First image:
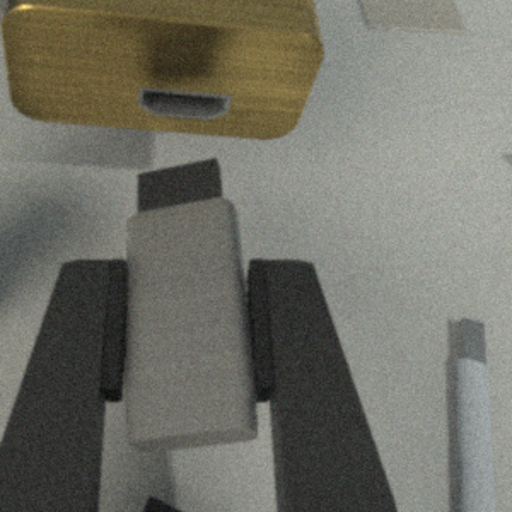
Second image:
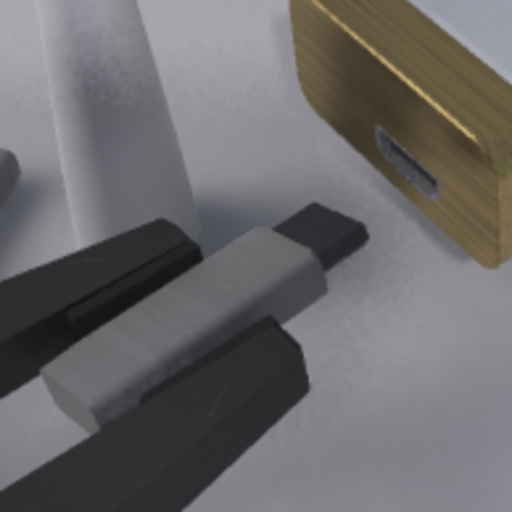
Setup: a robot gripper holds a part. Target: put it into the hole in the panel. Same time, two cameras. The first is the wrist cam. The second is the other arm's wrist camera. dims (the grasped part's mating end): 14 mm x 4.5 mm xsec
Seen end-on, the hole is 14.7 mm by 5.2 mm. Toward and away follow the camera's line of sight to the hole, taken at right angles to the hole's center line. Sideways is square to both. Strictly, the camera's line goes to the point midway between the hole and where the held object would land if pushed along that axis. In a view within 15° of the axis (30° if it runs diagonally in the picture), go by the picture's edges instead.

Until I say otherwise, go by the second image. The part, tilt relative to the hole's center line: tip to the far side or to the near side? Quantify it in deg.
1° to the far side
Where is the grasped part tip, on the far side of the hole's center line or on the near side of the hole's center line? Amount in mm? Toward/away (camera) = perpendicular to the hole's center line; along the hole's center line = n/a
3.3 mm to the far side
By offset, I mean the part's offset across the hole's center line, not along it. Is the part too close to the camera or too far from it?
Too far
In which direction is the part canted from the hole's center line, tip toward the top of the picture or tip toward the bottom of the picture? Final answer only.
up
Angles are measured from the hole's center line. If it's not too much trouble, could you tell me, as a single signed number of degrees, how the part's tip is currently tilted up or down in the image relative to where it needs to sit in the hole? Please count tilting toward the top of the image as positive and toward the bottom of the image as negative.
+3°
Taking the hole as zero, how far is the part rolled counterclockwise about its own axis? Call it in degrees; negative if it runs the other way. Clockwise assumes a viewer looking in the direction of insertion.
23
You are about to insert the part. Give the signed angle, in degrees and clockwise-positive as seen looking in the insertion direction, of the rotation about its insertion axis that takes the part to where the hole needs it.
+23°
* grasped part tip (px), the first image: x=180, y=172
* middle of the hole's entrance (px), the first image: x=183, y=104
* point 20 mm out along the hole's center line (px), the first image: x=183, y=196
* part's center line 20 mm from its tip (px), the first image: x=185, y=276
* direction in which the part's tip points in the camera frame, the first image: [-0.05, -0.82, 0.57]
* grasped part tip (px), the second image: x=344, y=224
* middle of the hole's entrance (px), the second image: x=408, y=166
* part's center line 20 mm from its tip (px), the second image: x=230, y=300
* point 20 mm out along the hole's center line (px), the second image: x=296, y=233
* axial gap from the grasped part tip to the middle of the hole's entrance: 12.0 mm
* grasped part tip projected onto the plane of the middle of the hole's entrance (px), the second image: x=408, y=184
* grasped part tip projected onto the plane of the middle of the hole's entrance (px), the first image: x=180, y=120
